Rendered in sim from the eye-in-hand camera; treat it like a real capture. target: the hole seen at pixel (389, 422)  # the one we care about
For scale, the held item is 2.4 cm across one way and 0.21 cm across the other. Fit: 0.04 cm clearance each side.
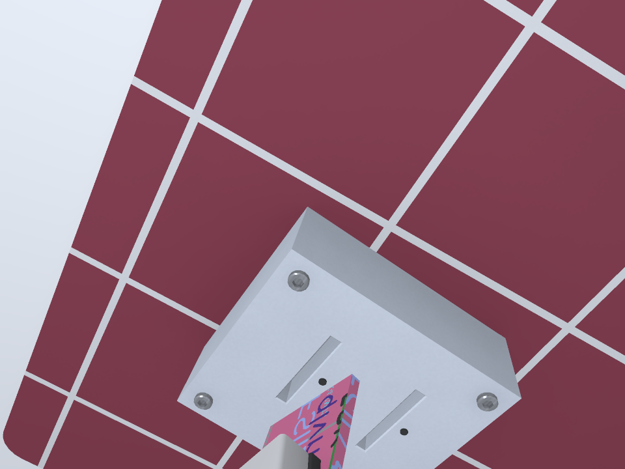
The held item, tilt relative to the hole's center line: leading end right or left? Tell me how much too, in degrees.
Right, 4 degrees
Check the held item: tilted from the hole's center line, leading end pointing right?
Yes
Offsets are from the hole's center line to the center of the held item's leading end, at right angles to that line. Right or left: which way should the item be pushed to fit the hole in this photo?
It should be pushed to the right.
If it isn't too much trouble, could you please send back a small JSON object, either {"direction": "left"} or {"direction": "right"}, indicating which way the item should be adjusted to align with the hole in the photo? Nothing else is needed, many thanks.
{"direction": "right"}
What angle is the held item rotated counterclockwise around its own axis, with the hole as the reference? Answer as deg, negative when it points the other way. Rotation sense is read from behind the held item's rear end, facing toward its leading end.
-10
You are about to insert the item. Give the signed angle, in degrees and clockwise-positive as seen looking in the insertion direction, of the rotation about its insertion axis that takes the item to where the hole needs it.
-10°
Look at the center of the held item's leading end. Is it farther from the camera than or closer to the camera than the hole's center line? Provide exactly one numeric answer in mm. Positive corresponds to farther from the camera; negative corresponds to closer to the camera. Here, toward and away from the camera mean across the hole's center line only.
-24.7
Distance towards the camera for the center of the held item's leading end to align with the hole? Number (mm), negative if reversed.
-24.7
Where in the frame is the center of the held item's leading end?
x=313, y=403
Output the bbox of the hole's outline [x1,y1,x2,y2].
[356, 390, 425, 451]
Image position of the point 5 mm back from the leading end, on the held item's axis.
x=307, y=423
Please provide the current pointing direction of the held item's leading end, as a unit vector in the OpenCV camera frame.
[0.21, -0.46, 0.86]
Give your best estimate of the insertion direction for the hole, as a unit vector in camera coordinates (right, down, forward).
[0.14, -0.45, 0.88]
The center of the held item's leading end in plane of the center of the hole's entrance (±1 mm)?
No
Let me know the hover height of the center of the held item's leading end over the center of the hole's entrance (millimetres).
22.4 mm
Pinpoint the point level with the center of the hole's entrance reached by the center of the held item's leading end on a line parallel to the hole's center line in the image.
x=326, y=334
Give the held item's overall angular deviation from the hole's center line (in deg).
4 degrees
